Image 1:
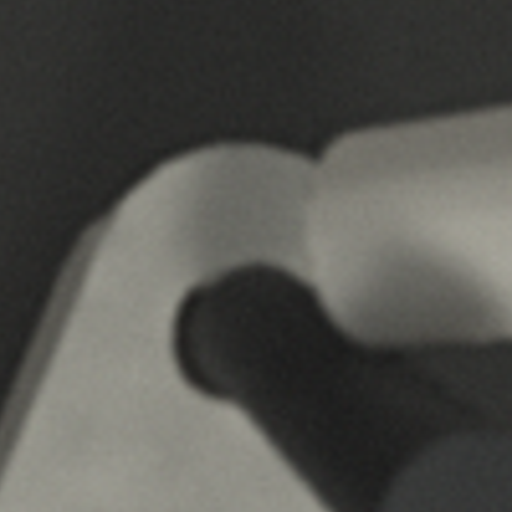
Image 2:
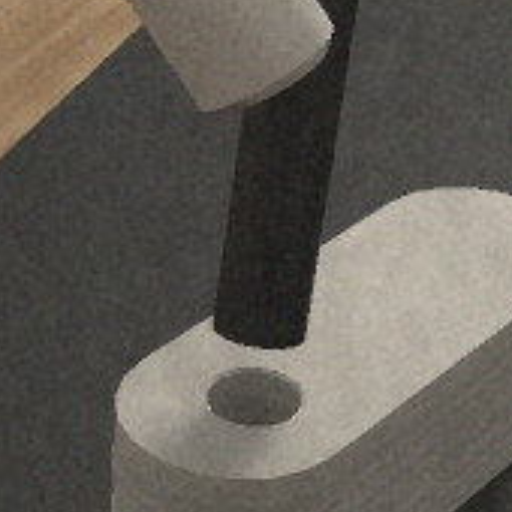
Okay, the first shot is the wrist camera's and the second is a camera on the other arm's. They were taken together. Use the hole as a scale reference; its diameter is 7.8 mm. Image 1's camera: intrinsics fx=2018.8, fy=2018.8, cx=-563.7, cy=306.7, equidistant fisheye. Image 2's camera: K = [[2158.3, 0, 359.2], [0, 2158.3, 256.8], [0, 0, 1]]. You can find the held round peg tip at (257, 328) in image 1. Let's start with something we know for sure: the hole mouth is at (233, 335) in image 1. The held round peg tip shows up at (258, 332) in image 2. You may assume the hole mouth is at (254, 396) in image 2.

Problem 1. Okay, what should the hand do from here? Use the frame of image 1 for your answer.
Swing the held round peg's tail end 14 degrees toward the top of the picture, pivoting on its tip. Then slide it straight in.
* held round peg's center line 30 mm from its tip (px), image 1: (395, 457)
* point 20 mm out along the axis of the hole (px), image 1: (317, 309)
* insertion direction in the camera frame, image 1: [0.18, 0.08, 0.98]
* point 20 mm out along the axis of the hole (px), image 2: (269, 185)
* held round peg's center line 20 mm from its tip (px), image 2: (294, 92)
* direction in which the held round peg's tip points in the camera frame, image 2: [-0.15, 0.94, 0.30]
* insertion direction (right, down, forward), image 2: [-0.08, 0.85, 0.52]
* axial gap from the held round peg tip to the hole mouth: 6 mm
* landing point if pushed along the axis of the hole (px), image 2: (254, 396)
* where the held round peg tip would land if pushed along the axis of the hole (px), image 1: (233, 335)

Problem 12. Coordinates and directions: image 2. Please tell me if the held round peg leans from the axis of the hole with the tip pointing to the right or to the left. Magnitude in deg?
left, 4 degrees
